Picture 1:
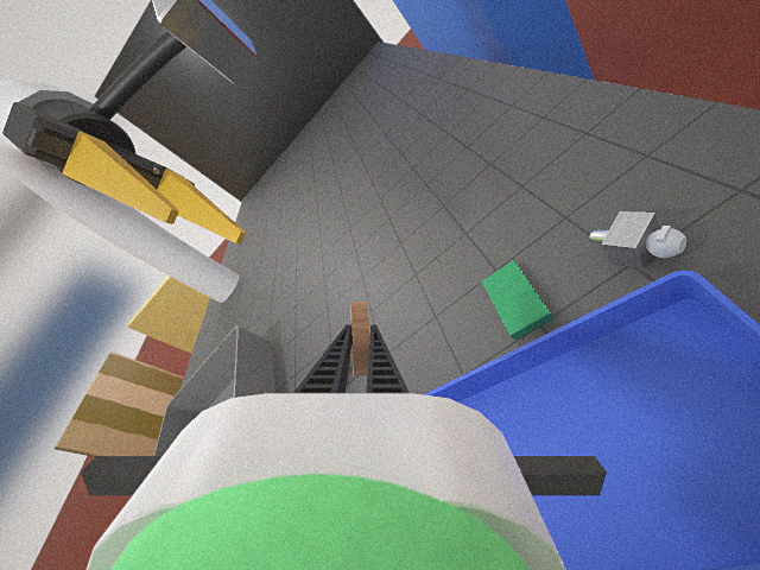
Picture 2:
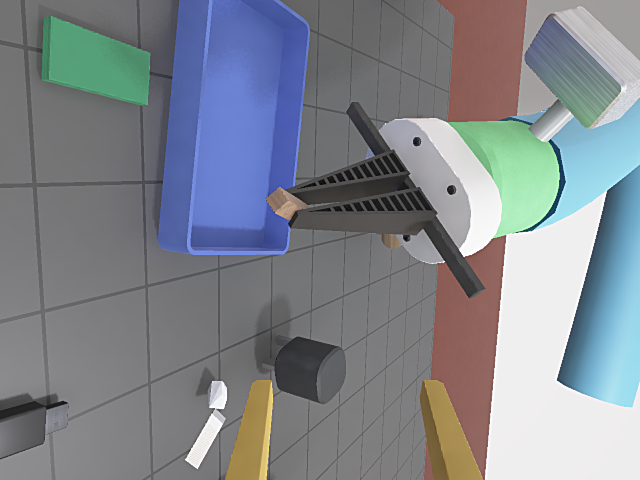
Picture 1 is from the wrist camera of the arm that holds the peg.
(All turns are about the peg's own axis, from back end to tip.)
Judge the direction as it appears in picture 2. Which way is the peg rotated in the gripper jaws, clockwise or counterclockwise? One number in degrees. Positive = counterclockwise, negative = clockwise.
6
